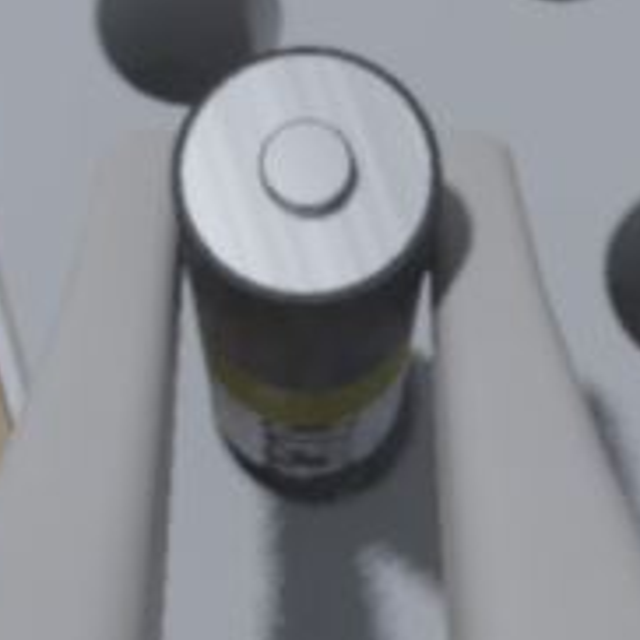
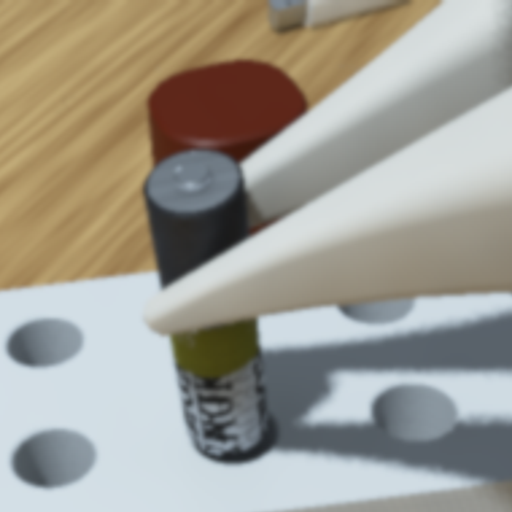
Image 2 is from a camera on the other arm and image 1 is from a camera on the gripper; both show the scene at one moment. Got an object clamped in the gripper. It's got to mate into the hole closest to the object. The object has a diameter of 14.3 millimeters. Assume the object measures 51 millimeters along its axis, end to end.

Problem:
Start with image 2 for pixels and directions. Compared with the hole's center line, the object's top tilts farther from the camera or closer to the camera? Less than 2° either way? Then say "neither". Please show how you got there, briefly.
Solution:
If it were straight, the object would be seen about 48° from end-on
It's seen about 42° from end-on
Its top leans 48 - 42 = 6° closer to the camera, so its tip points farther from the camera
=> closer

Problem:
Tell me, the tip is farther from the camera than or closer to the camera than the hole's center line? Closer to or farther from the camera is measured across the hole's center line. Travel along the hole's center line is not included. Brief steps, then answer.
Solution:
Tip at (226, 423), hole at (234, 432)
Gap along the axis ≈ 3.0 mm
Pushed straight in, it lands at (227, 436)
Its miss has a component of 3.5 px closer to the camera
Scale that way ≈ 3.93 px/mm
Offset = 3.5 / 3.93 = 0.9 mm
=> closer

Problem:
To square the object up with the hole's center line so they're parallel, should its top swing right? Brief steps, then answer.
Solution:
Tip at (226, 423)
50 mm back along its center line: (193, 180)
If it were straight, that would be at (216, 158)
The difference has a component of 24.2 px left
At about 7.15 px/mm, that's 24.2 / 7.15 = 3.4 mm
Its top leans asin(3.4 / 50) = 4° that way, so its tip points right
=> yes

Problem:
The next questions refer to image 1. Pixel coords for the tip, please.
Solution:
(305, 379)

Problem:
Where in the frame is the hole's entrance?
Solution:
(316, 400)

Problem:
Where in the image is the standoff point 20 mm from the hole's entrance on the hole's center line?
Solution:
(350, 353)

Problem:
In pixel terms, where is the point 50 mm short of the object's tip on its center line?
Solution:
(306, 170)

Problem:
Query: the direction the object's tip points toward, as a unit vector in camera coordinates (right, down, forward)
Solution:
[0.01, 0.41, 0.91]

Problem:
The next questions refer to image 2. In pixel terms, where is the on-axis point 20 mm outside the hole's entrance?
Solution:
(231, 341)

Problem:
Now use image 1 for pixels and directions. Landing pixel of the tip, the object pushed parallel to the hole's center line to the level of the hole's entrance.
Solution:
(301, 385)

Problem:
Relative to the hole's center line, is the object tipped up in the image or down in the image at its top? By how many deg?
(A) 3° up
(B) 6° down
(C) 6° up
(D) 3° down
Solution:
A

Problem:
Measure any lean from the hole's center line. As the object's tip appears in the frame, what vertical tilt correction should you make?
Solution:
Tip tilted up
